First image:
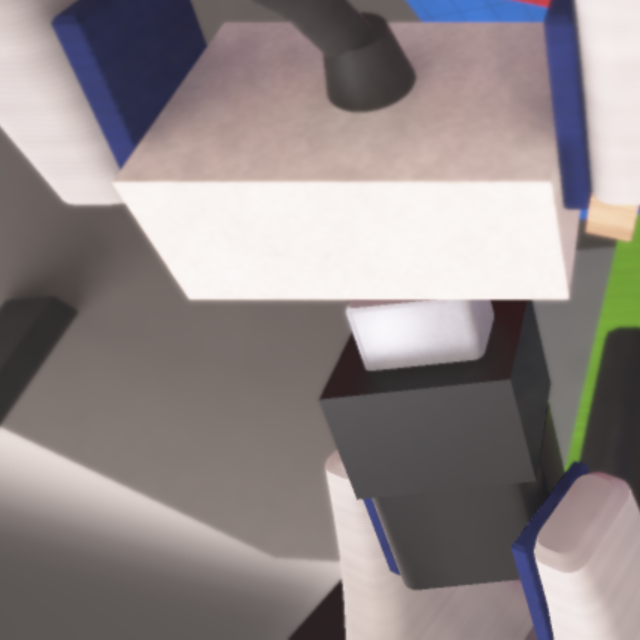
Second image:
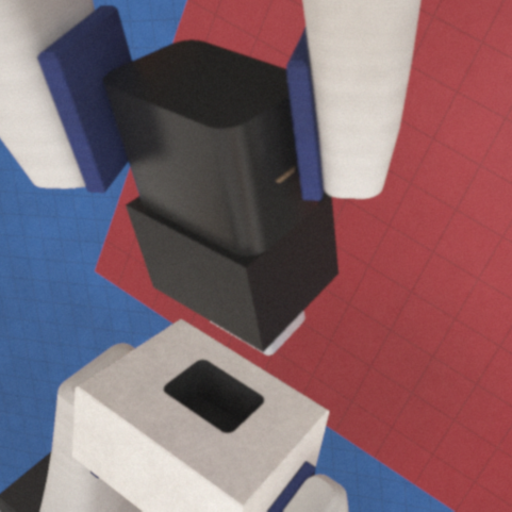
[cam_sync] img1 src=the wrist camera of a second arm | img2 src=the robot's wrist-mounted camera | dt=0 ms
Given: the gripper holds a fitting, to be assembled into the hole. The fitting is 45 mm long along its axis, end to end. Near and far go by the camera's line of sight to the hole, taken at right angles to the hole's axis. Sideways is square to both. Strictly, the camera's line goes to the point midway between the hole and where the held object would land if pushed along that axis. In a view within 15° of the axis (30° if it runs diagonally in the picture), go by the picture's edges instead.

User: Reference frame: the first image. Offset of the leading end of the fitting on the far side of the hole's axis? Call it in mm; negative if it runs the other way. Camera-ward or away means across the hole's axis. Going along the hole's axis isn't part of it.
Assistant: 4
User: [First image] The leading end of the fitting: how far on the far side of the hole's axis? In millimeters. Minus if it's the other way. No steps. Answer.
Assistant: 4
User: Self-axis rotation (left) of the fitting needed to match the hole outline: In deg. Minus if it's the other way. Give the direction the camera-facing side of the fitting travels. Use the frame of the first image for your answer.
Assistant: 3
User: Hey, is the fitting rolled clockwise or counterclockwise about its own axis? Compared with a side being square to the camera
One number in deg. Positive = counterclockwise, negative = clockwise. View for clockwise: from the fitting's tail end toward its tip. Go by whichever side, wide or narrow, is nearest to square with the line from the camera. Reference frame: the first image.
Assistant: 23
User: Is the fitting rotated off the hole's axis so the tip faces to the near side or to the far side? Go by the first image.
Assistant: far side
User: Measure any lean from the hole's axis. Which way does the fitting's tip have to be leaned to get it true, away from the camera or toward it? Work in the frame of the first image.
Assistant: Toward
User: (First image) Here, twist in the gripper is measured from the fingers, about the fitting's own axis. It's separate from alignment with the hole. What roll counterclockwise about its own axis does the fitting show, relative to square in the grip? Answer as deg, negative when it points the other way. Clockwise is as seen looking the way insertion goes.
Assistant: -29
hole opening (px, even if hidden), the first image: x=410, y=201
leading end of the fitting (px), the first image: x=413, y=280
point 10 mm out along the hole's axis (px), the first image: x=429, y=261
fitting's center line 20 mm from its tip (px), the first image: x=451, y=406
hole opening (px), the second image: x=214, y=394
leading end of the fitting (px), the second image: x=256, y=319
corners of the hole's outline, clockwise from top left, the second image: x=159, y=389, x=202, y=356, x=268, y=399, x=228, y=436
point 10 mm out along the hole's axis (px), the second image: x=221, y=349
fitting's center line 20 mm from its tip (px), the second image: x=236, y=228
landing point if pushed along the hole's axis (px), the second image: x=242, y=396
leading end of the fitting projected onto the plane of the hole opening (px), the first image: x=379, y=184
